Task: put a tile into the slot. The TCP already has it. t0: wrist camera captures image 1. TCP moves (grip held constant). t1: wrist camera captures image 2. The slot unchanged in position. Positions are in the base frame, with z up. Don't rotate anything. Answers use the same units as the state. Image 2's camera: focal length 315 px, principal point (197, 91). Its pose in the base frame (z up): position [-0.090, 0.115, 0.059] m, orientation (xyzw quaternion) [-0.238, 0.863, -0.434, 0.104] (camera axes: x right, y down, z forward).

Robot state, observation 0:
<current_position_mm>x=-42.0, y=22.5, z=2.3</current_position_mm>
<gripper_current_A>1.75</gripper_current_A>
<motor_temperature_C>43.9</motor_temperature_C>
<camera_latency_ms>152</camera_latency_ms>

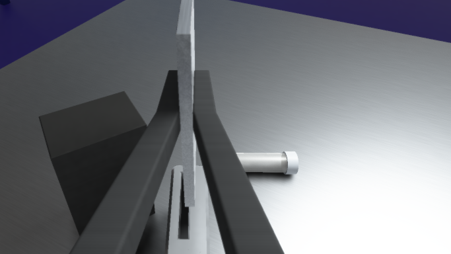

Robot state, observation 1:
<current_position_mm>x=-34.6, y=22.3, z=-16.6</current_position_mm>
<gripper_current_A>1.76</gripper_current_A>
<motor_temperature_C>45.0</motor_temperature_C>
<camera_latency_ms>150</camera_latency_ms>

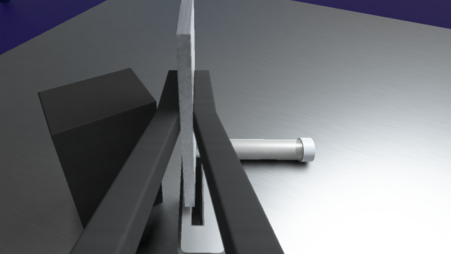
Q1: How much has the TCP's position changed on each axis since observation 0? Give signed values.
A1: x=7.4, y=-0.2, z=-18.9
